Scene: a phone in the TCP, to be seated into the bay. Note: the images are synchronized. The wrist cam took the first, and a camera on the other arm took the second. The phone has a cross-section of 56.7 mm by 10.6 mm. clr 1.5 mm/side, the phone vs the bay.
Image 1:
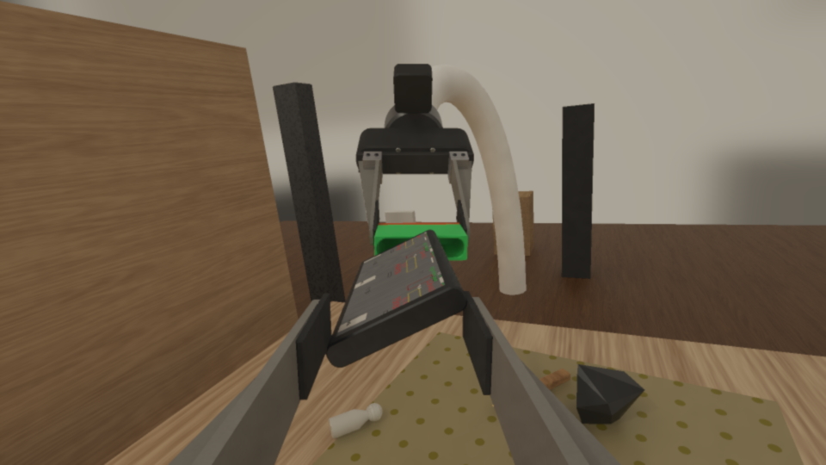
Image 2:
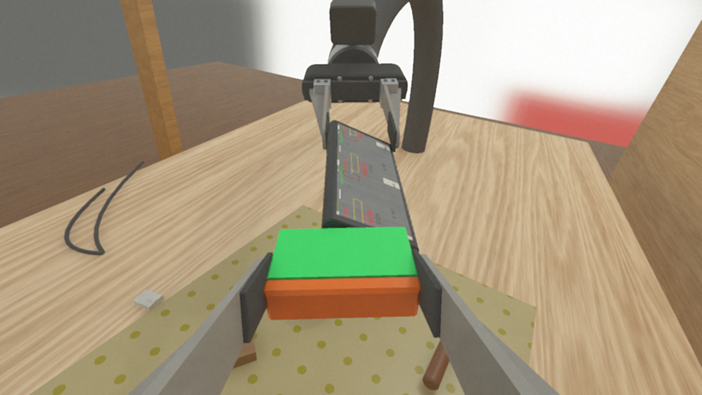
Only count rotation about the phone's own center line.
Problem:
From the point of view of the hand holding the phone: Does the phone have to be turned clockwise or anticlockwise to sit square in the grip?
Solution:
clockwise
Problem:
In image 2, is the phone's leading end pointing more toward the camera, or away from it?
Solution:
toward
